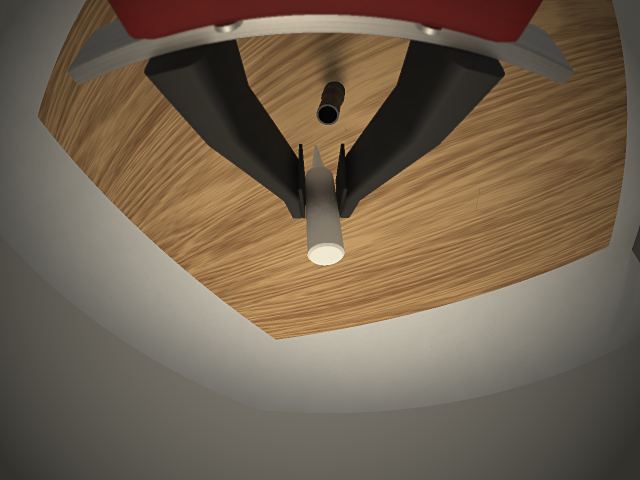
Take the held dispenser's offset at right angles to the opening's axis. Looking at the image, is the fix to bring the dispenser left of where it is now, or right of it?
The fix is to bring it right.
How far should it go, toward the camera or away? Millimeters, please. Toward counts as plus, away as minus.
+9.7 mm
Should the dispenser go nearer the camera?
Yes
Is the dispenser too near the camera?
No
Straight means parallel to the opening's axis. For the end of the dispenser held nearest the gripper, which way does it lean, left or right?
right
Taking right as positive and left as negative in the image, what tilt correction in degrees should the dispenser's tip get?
11°
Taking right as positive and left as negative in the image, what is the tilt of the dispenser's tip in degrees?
-11°
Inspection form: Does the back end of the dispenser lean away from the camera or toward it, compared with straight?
The back end leans 4° away from the camera.
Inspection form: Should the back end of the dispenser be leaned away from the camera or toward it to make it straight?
The back end should be leaned 4° toward the camera.
